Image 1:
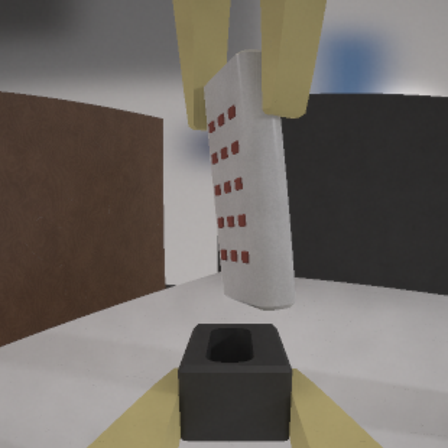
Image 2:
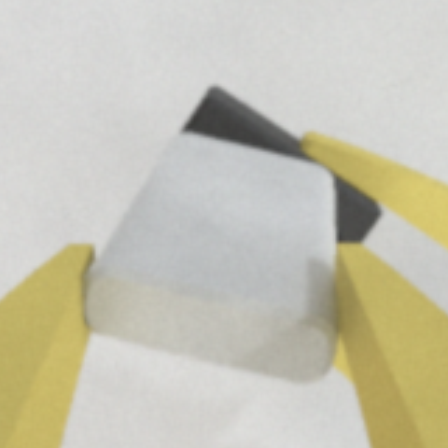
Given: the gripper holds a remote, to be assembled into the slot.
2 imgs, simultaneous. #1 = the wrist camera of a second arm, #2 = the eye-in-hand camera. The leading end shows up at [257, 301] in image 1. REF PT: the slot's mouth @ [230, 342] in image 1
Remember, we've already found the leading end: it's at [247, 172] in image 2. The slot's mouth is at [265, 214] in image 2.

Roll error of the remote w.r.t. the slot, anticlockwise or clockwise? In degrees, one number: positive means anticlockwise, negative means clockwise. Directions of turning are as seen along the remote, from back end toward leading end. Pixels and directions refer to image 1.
20

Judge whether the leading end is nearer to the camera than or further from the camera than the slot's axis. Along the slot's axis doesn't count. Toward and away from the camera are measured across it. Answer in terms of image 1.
further

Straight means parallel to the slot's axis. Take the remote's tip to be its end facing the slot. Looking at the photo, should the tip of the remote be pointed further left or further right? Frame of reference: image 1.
It should be pointed further left.

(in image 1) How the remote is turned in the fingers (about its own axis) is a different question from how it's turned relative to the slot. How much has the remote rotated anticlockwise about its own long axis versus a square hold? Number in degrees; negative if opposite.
-13

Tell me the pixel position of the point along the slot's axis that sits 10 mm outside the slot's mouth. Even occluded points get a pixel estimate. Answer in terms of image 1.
[230, 313]

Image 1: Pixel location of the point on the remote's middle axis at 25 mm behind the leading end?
[250, 231]

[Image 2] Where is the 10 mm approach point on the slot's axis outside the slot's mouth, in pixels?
[265, 225]

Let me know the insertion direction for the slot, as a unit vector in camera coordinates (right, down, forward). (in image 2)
[0.05, -0.29, 0.96]

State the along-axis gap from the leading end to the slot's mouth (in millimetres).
12.3

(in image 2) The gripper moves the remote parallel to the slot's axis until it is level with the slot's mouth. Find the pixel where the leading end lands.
[248, 161]

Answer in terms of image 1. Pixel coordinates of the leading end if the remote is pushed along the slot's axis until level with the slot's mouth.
[256, 334]
